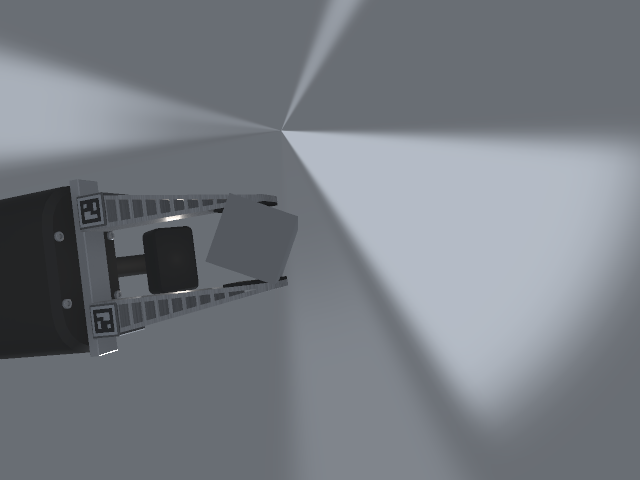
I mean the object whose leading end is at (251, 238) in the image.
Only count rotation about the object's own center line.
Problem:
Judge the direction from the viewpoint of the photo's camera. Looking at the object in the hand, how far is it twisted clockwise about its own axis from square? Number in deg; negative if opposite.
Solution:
26
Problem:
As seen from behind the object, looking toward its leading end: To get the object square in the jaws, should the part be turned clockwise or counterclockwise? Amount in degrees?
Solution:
Clockwise, 26°
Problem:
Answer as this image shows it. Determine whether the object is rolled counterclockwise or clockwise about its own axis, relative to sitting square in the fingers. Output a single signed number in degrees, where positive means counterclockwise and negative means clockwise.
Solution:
-26
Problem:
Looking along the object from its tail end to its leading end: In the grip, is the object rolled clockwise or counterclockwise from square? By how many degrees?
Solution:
Counterclockwise, 26°
